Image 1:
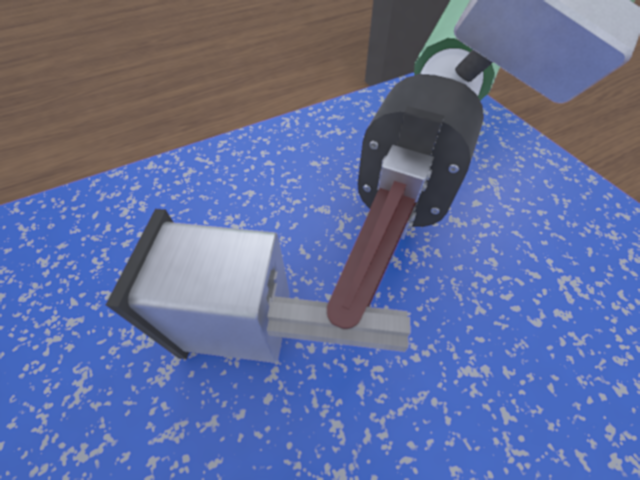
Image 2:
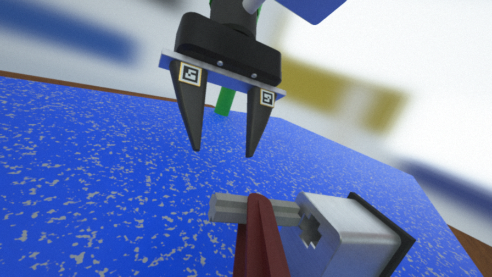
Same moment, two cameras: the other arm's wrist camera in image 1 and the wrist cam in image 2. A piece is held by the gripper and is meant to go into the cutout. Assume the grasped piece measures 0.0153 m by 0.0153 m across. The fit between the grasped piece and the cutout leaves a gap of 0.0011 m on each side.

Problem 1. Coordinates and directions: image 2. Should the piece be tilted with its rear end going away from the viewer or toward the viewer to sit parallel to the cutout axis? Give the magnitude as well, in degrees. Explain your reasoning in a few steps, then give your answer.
Tip at [293, 214]
50 mm back along its center line: [225, 208]
If it were straight, that would be at [225, 208]
The difference has a component of 0.0 px toward the viewer
At about 0.6 px/mm, that's 0.0 / 0.6 = 0.0 mm
Its rear end leans asin(0.0 / 50) = 0° that way
So: 0°
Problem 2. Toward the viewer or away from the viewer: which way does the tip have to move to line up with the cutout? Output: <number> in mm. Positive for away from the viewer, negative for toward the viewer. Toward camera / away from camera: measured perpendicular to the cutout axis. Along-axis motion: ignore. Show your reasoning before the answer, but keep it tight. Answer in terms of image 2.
Image 2: tip at [293, 214], cutout at [308, 229]
Image 1: tip at [271, 315], cutout at [272, 283]
Let g be the gap along the axis, d the offset away from image 2's camera, and s the offset downward in image 2
s ≈ -8.8 mm
In image 2 it looks 9.7 mm out along the axis: 0.74 g + 0.67 d + 0.03 s = 9.7
In image 1 it looks 13.7 mm across the axis (down is positive): 0.97 d - 0.25 s = 13.7
Solving: g = 2.7 mm, d = 11.9 mm
So: -11.9
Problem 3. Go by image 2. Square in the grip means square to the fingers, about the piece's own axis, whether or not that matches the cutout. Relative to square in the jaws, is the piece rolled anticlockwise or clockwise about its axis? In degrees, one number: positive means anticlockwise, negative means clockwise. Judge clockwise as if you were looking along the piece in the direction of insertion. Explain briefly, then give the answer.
Across its tip, its midline runs from [288, 223] to [297, 205]
Square in the fingers, that would run from [288, 223] to [297, 205]
So it's rolled about 0°
So: 0
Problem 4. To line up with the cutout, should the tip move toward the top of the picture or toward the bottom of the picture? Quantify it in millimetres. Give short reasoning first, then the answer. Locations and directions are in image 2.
Tip at [293, 214], cutout at [308, 229]
Gap along the axis ≈ 2.6 mm
Pushed straight in, it lands at [296, 214]
Its miss has a component of 14.5 px toward the top of the picture
Scale that way ≈ 1.64 px/mm
Offset = 14.5 / 1.64 = 8.8 mm
So: Down, 8.8 mm
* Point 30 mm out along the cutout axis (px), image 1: [337, 290]
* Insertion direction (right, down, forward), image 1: [-0.99, -0.10, 0.08]
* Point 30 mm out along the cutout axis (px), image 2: [268, 227]
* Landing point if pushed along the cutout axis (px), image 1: [265, 315]
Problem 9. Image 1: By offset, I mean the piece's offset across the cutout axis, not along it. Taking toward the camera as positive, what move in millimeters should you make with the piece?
-5.0 mm
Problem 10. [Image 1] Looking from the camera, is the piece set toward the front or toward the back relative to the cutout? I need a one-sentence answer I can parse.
It is set toward the front.
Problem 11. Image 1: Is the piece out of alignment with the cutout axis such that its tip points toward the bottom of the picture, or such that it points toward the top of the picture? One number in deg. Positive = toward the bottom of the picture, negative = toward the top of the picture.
0
